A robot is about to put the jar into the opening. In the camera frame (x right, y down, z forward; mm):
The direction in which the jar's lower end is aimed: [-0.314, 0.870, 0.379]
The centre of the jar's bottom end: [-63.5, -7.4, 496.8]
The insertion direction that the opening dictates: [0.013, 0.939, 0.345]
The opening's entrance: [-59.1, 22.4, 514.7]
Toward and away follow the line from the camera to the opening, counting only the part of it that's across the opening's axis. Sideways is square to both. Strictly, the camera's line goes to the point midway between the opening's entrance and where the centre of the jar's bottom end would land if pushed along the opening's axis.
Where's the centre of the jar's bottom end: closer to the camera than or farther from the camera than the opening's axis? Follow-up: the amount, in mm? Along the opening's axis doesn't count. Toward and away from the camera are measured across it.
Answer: Closer, 5.9 mm
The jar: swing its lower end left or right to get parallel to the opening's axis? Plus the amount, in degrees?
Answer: Right, 18°
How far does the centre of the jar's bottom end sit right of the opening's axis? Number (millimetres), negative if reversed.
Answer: -4.7
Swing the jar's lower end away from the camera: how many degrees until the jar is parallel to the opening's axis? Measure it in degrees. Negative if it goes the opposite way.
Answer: -6
